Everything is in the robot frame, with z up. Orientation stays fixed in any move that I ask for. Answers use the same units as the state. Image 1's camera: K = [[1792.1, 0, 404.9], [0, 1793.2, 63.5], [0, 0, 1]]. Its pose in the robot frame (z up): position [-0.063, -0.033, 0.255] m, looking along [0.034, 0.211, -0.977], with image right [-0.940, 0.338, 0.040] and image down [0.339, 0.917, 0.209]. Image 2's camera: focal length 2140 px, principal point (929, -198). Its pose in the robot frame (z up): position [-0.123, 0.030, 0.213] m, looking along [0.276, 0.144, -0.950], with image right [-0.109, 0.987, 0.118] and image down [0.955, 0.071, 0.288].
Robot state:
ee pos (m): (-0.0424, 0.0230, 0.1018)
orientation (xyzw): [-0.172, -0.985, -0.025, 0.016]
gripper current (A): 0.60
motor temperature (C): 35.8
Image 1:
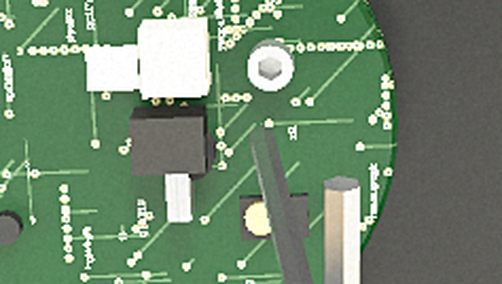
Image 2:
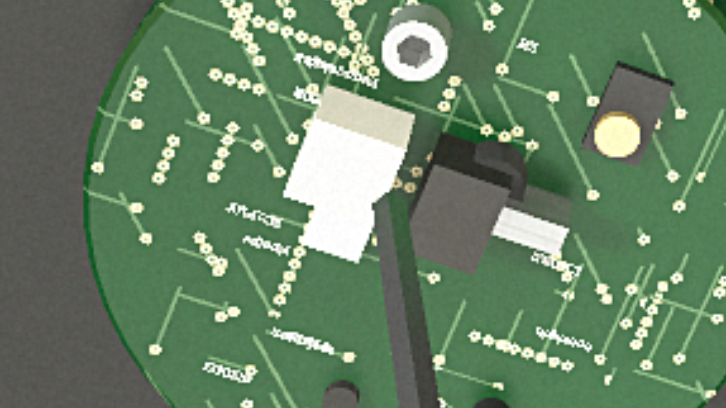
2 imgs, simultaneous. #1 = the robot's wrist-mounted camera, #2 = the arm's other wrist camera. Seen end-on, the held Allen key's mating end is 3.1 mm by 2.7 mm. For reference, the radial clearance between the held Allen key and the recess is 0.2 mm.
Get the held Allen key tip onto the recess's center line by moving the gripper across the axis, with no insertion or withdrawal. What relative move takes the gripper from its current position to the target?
(-0.0005, -0.0014, 0.0000)
